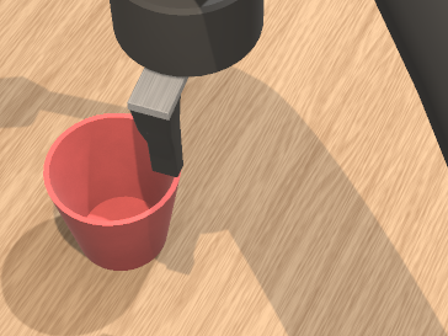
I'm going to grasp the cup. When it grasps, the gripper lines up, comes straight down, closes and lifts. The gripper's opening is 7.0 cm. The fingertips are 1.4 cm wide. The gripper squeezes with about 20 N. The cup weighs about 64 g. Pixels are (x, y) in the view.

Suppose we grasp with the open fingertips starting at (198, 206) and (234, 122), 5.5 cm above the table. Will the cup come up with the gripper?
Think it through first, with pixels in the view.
Way in: clear.
Between the pads: nothing. They close 0.5 cm to the side of it.
Answer: No.
